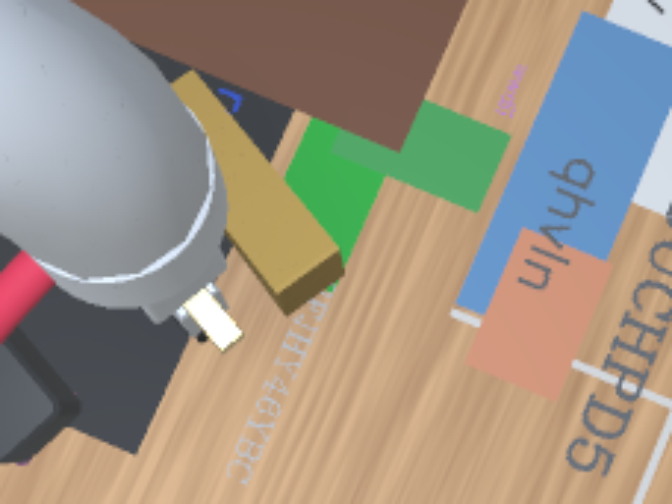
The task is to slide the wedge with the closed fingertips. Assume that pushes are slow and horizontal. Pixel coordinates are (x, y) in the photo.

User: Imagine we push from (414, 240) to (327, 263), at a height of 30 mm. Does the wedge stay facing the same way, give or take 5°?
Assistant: No.
